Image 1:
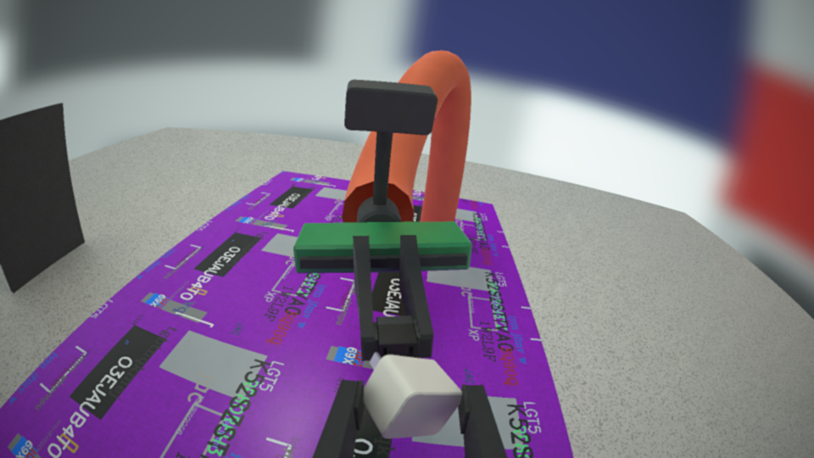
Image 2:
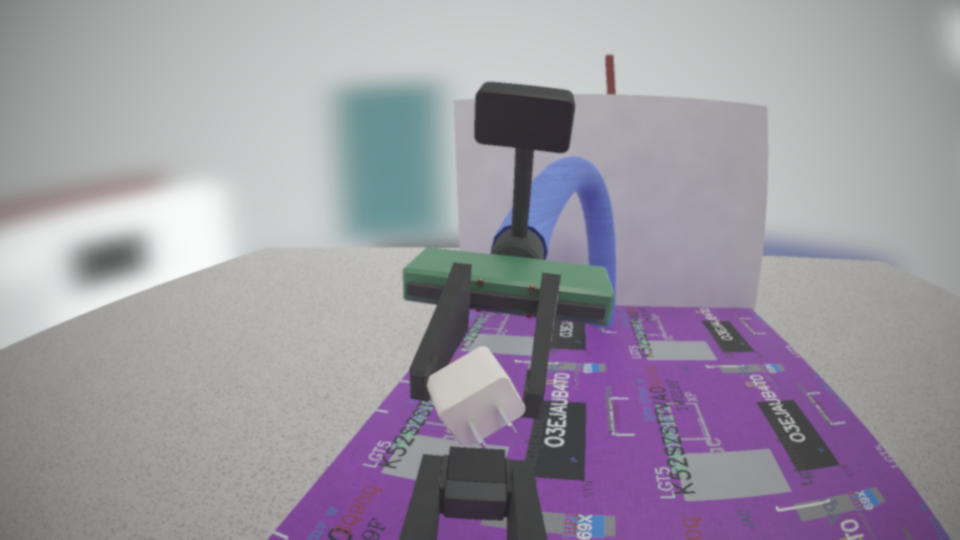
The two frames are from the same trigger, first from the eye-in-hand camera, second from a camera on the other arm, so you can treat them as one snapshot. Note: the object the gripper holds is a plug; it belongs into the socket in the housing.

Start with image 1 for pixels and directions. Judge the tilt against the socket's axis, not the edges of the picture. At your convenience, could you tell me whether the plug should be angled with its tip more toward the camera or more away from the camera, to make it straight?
Away
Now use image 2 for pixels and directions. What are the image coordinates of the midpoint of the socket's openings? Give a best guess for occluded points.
(476, 458)
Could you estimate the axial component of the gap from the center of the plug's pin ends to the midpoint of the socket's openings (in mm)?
7.8
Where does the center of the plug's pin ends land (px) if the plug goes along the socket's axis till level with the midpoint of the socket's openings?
(498, 452)
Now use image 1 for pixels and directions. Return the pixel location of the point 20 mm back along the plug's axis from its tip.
(403, 386)
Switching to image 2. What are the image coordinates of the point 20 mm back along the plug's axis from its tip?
(480, 406)
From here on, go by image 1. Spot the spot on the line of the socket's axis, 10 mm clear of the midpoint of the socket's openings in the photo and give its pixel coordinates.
(400, 366)
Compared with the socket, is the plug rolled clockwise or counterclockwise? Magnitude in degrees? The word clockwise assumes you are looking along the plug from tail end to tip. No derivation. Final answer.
29° clockwise
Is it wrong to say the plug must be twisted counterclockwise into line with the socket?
No
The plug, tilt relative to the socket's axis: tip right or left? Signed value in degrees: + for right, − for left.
-20
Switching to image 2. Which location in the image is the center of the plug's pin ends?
(498, 438)
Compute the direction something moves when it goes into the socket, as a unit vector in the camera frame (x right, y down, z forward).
[-0.02, 0.34, -0.94]
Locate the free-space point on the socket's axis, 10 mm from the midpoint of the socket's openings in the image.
(477, 439)
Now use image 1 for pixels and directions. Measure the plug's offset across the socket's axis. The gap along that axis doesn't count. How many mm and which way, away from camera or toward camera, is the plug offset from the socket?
4.3 mm toward the camera.
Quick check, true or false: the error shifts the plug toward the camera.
True
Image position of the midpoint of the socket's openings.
(398, 352)
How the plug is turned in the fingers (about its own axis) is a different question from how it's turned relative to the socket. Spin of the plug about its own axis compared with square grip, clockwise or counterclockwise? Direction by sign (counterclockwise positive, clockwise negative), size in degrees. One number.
-29
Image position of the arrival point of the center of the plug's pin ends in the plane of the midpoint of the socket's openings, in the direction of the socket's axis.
(383, 348)
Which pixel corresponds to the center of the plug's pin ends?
(384, 358)
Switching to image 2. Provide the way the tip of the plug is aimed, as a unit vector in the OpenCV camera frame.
[0.33, 0.33, -0.88]
